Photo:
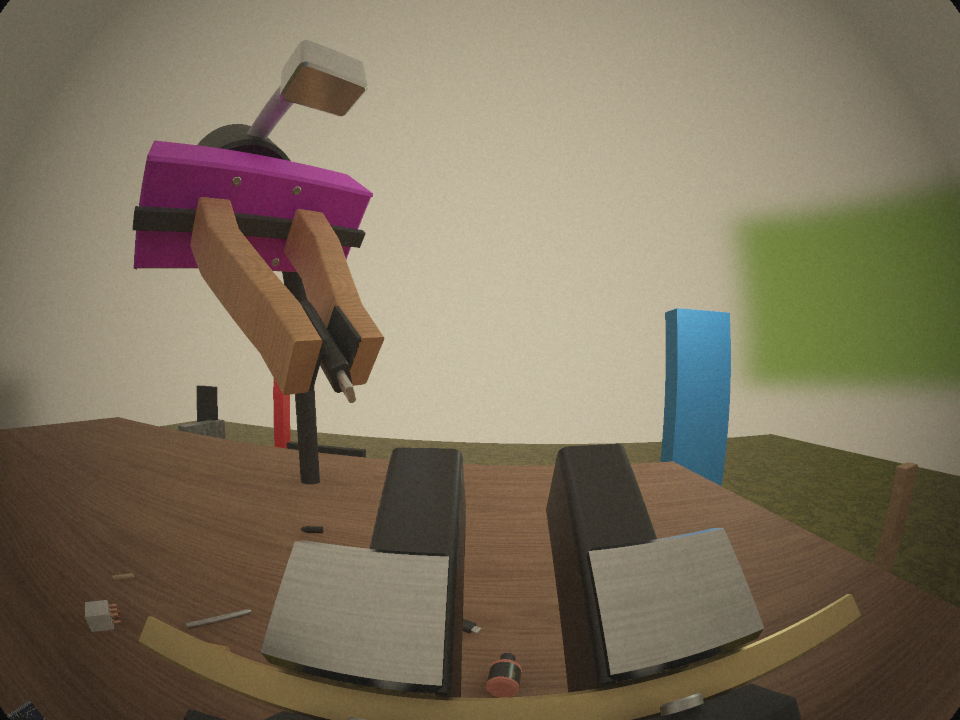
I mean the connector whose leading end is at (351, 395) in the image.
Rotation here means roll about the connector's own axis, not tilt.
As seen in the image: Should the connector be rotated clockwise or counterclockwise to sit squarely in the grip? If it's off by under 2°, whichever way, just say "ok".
Clockwise
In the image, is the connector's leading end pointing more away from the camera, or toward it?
Toward
